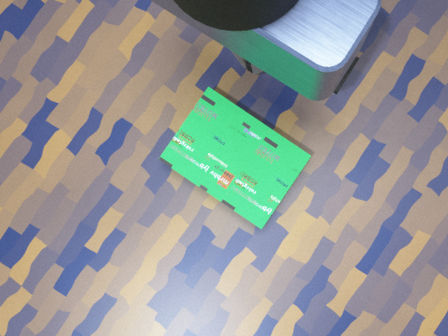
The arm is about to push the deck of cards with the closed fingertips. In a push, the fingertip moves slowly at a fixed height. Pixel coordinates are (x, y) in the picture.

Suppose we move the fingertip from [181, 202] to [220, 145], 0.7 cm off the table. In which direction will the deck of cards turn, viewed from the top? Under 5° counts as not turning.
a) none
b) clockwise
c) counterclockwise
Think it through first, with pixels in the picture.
In the picture, it goes mostly up.
The center of mass is at [235, 159].
The push's line passes left of the center of mass.
Pushing up, left of the center of mass, turns it clockwise.
Answer: b
